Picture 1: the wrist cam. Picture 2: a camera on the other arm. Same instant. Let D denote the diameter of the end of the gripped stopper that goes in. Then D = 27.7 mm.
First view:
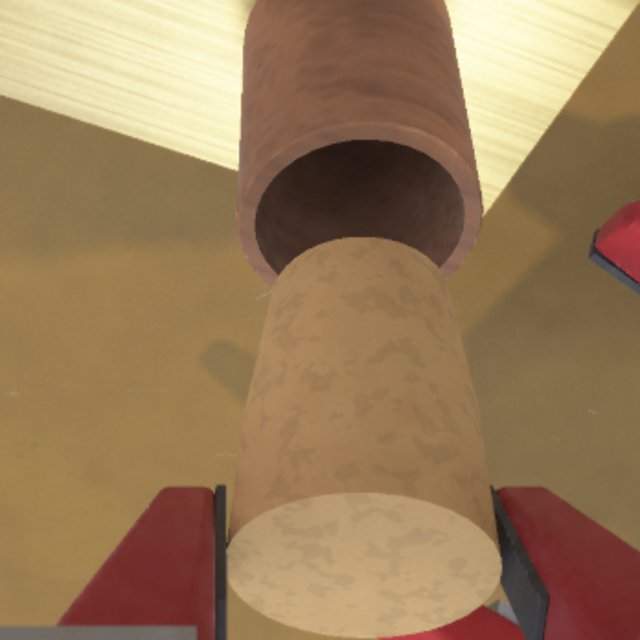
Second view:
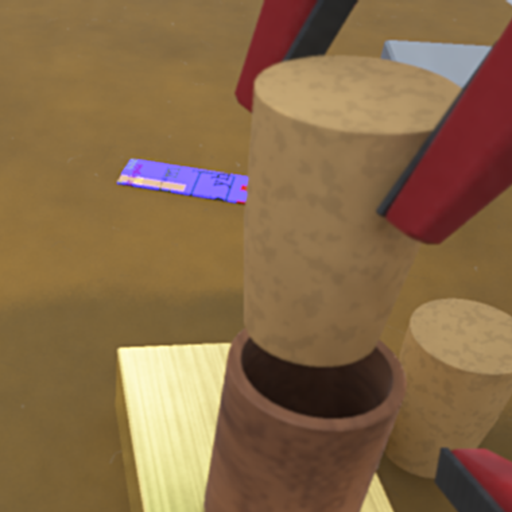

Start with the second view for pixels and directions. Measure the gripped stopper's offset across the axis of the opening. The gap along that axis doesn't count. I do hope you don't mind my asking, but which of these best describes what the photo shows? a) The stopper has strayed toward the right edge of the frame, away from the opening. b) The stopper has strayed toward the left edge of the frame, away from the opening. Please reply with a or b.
b
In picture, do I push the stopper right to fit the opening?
Yes
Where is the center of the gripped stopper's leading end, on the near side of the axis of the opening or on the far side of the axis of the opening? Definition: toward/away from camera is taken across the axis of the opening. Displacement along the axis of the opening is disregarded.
near side
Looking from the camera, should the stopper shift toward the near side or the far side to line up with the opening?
Far side
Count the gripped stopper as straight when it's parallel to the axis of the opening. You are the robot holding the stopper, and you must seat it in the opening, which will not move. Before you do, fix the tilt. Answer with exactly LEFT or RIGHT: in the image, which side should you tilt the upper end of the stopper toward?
RIGHT
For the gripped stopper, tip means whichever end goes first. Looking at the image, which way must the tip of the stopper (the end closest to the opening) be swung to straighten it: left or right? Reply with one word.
left
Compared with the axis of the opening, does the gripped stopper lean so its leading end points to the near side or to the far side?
near side
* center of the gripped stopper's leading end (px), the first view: (359, 304)
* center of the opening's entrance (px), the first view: (358, 226)
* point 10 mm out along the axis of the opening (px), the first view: (362, 277)
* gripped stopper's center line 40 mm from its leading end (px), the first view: (360, 568)
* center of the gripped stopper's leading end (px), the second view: (310, 324)
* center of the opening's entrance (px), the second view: (316, 365)
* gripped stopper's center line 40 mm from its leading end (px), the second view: (359, 94)
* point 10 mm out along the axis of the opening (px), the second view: (327, 323)
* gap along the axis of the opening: 10.9 mm
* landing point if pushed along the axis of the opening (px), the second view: (299, 371)
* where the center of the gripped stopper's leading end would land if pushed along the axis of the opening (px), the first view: (356, 247)
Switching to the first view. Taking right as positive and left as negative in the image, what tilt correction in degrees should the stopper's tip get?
-2°
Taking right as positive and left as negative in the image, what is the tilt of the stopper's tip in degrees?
2°
